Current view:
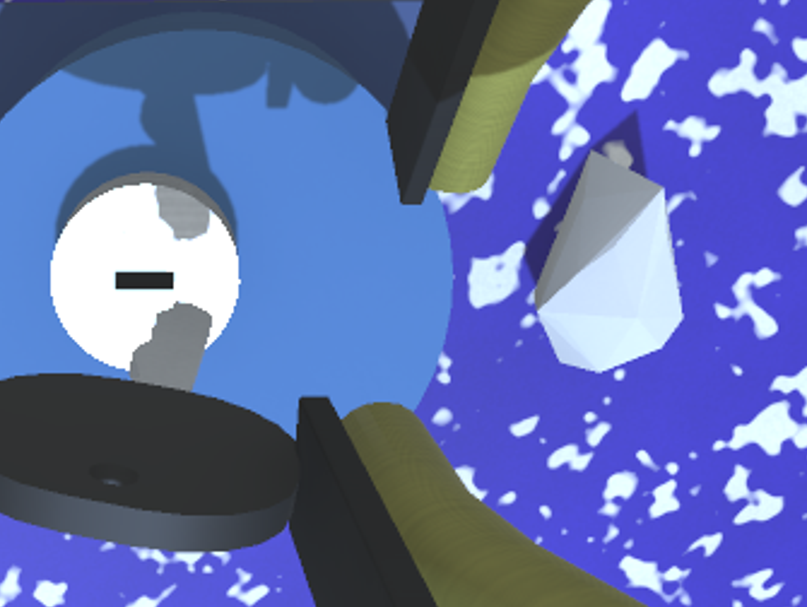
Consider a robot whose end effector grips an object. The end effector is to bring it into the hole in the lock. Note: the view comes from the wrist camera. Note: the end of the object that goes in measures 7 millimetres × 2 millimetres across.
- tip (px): (183, 311)
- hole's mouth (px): (144, 280)
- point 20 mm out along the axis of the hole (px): (137, 325)
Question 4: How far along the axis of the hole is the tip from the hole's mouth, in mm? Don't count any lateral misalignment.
Unclear from nearly end-on: probably 9 to 26 mm. A side view would help.
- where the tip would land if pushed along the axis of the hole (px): (184, 280)
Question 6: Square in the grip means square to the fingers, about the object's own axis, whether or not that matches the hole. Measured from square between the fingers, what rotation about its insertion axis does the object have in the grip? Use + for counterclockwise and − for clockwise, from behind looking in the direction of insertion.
-8°
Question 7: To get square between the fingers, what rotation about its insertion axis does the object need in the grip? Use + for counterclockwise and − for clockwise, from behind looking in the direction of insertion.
8°
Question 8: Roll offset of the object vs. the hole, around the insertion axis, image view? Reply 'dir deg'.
cw 8
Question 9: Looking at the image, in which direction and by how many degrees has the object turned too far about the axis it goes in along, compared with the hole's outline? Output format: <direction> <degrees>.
clockwise 8
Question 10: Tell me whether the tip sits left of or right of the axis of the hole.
right
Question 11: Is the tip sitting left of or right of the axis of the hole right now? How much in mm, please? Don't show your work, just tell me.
right, 5 mm
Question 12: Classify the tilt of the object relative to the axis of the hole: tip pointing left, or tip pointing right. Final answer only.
right
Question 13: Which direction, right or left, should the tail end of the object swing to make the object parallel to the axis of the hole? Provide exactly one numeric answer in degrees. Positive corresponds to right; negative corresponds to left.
5
